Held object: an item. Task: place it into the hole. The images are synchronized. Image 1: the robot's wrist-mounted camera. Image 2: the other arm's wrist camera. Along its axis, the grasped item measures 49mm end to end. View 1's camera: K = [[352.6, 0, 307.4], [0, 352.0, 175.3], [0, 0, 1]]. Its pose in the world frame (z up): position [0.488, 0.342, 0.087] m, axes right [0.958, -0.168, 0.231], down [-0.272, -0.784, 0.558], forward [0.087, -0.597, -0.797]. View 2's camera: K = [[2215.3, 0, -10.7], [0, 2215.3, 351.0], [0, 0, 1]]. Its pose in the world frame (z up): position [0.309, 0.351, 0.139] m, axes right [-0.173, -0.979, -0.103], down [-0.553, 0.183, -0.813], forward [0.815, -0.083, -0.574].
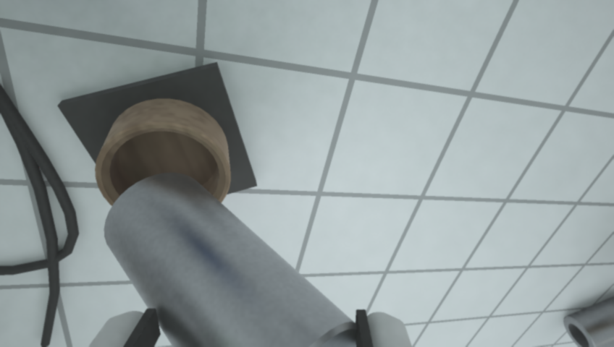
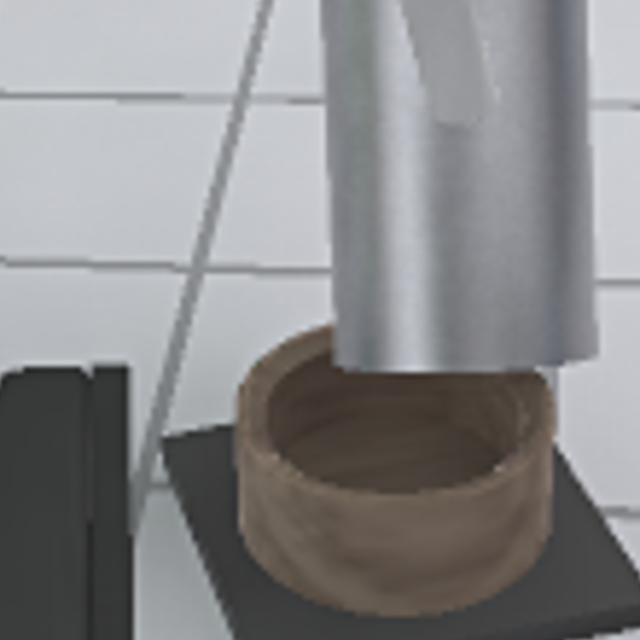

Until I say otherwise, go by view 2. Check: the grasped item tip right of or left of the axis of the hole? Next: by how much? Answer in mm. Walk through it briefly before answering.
Tip at (465, 358), hole at (392, 402)
Gap along the axis ≈ 5.8 mm
Pushed straight in, it lands at (464, 411)
Its miss has a component of 71.3 px right
Scale that way ≈ 11.27 px/mm
Offset = 71.3 / 11.27 = 6.3 mm
So: Right, 6.3 mm

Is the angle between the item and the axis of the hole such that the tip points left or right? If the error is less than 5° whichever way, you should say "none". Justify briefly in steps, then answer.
Tip at (465, 358)
20 mm back along its center line: (456, 131)
If it were straight, that would be at (470, 163)
The difference has a component of 12.2 px left
At about 11.96 px/mm, that's 12.2 / 11.96 = 1.0 mm
Its rear end leans asin(1.0 / 20) = 3° that way, so its tip points right
So: none

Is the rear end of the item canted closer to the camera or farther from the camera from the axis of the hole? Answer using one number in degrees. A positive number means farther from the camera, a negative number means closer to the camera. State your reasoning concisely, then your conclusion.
If it were straight, the item would be seen about 54° from end-on
It's seen about 84° from end-on
Its rear end leans 84 - 54 = 30° farther from the camera, so its tip points closer to the camera
So: +30

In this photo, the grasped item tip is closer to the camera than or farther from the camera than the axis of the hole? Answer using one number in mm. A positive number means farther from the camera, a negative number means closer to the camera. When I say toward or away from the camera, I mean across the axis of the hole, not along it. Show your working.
View 2: tip at (465, 358), hole at (392, 402)
View 1: tip at (160, 218), hole at (166, 180)
Let g be the gap along the axis, d the offset away from view 2's camera, and s the offset to the right in view 2
s ≈ 6.3 mm
In view 2 it looks 3.9 mm out along the axis: 0.8 g + 0.6 d - 0.01 s = 3.9
In view 1 it looks -0.1 mm across the axis (right is positive): 0.99 d + 0.17 s = -0.1
Solving: g = 5.8 mm, d = -1.2 mm
So: -1.2
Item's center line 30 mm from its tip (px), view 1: (236, 306)
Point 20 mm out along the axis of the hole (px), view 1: (156, 242)
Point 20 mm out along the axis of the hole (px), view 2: (393, 216)
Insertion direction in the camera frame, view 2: [0.10, 0.81, 0.57]
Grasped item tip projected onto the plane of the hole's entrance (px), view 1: (162, 202)
